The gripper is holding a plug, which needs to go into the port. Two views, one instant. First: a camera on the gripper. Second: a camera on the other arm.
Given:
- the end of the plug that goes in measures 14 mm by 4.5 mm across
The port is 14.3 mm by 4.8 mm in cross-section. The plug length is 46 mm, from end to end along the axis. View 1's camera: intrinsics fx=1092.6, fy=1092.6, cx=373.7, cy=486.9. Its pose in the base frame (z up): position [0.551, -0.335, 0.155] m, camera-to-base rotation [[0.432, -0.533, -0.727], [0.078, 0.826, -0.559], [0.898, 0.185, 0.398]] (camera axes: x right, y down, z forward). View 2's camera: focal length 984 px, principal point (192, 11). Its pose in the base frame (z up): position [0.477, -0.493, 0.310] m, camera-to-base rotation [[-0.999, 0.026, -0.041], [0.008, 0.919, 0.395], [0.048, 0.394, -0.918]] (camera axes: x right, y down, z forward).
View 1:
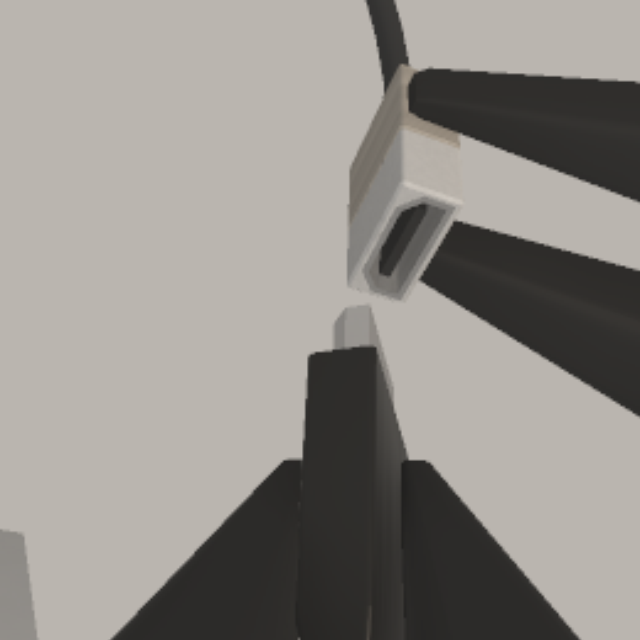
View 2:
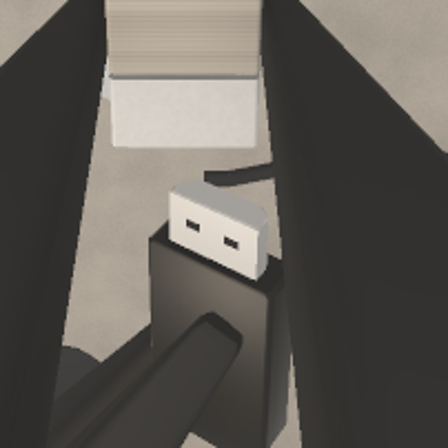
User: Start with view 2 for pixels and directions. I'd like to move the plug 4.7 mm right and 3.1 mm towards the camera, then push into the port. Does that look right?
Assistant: No. That move goes the wrong way. Turn the plug 34° clockwise, as seen from its tail end. Shift the plug 4.7 mm left and 3.1 mm towards the camera. Then guide it straight in.
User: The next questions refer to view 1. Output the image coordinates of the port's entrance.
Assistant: (402, 247)
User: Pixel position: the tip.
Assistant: (363, 349)
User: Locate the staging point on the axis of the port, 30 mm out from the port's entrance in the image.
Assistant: (405, 444)
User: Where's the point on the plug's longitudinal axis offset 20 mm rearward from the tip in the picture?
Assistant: (360, 490)
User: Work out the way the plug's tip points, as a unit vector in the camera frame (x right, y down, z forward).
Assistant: [0.01, -0.80, 0.60]
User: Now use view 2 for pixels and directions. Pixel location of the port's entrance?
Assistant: (185, 130)
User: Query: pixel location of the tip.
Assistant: (221, 200)
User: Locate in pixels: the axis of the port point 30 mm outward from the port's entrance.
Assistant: (186, 307)
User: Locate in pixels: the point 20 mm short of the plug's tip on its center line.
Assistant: (219, 310)
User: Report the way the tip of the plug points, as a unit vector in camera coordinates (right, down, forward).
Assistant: [0.00, -0.88, -0.48]
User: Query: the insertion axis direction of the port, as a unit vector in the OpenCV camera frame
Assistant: [0.00, -0.88, -0.48]
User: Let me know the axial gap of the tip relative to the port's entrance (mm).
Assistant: 13.5
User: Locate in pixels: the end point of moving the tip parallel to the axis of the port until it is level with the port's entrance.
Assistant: (222, 116)
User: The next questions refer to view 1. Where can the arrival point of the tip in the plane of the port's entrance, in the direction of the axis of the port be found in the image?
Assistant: (364, 267)
